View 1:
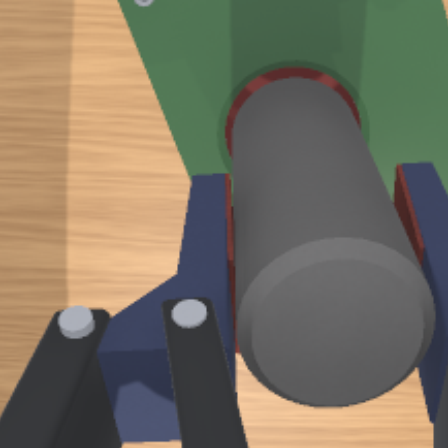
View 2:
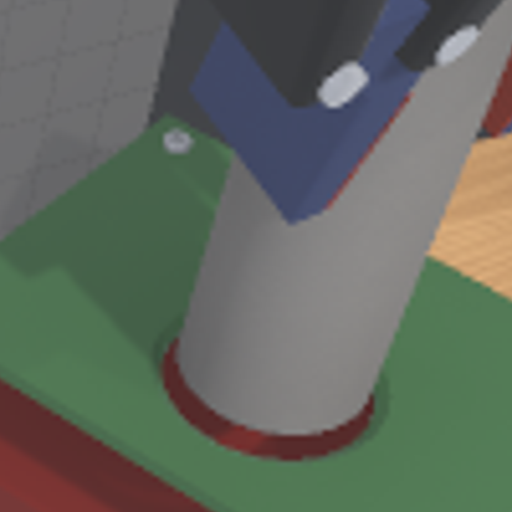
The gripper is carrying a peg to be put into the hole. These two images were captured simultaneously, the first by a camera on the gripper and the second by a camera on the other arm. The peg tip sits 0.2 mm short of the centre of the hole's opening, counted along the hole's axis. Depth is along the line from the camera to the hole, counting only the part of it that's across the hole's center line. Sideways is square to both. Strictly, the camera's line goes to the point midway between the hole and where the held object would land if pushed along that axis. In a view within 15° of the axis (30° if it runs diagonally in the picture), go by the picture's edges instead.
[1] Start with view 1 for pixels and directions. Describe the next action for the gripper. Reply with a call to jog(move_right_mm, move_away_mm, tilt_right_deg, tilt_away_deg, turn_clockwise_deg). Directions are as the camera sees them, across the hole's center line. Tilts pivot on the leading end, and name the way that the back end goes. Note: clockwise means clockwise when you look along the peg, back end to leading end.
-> jog(0.0, 0.0, 0, 0, 0)
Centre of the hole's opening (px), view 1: (294, 134)
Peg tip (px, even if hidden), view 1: (294, 135)
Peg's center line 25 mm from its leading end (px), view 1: (304, 178)
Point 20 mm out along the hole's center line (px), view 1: (301, 168)
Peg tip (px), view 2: (270, 376)
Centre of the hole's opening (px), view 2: (270, 376)
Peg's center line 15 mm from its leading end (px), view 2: (299, 292)
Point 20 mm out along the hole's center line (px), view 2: (309, 263)
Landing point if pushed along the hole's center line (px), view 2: (270, 376)
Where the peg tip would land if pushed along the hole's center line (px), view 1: (294, 134)
